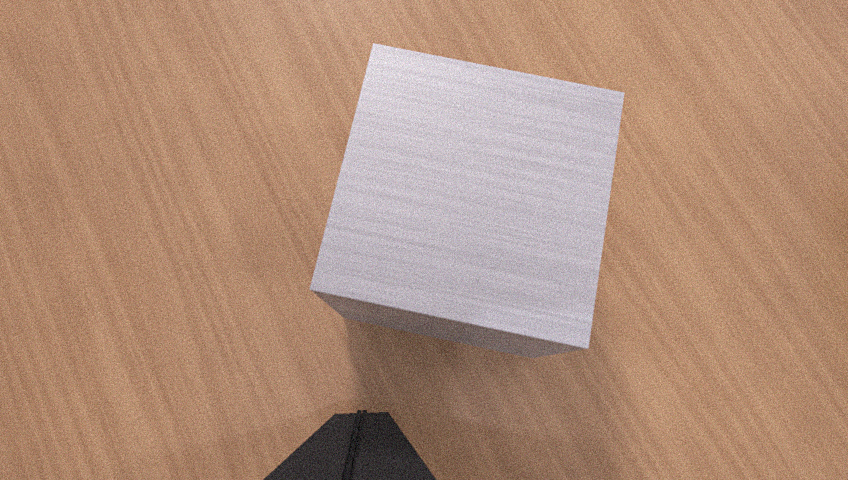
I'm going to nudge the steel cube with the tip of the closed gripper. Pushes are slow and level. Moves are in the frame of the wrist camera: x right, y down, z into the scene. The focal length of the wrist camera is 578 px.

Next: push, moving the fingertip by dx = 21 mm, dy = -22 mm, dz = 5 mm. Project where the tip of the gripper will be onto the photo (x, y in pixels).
(475, 312)

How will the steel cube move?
It slides, and turns counterclockwise by about 20° (seen from above).

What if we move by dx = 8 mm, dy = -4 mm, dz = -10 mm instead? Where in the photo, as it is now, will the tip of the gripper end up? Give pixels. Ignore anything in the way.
(402, 428)

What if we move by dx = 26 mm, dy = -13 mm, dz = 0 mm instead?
(505, 363)

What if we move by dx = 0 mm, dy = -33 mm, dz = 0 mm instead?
(363, 257)

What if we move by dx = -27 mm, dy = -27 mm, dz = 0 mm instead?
(218, 290)
